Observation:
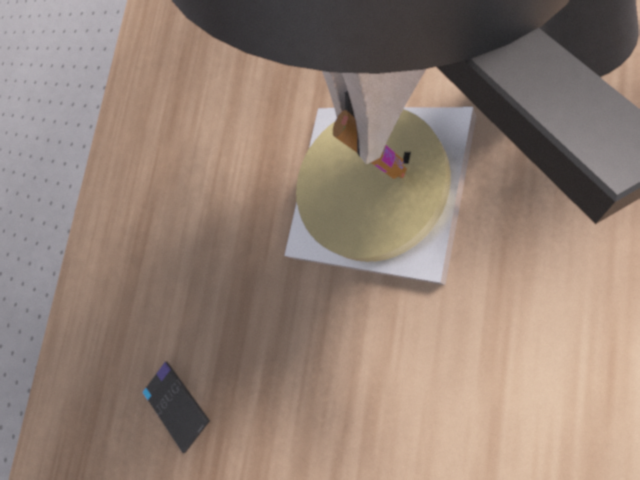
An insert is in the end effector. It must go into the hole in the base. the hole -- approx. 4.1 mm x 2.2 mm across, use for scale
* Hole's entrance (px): (406, 157)
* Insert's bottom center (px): (403, 172)
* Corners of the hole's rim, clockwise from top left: (404, 151), (410, 152), (408, 163), (402, 163)
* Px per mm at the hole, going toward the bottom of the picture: 2.7
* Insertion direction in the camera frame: [0.45, 0.22, 0.86]
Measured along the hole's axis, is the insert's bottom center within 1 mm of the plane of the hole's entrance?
Yes
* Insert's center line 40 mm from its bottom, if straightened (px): (357, 122)
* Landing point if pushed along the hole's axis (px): (403, 173)
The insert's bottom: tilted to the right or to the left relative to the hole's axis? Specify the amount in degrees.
Right, 2°
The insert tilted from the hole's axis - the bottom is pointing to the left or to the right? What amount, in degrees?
Right, 2°
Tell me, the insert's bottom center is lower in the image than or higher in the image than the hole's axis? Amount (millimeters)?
Lower, 5 mm
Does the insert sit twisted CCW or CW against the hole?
It sits twisted 14° CW.
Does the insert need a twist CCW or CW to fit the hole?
It needs a 14° twist CCW.
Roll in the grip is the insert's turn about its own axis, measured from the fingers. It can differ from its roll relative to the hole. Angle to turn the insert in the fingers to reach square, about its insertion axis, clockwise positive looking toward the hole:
+29°
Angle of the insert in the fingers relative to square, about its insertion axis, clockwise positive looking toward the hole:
-29°
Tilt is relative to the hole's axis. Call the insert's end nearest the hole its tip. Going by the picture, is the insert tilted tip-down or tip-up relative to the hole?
tip-up
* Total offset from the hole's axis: 6 mm
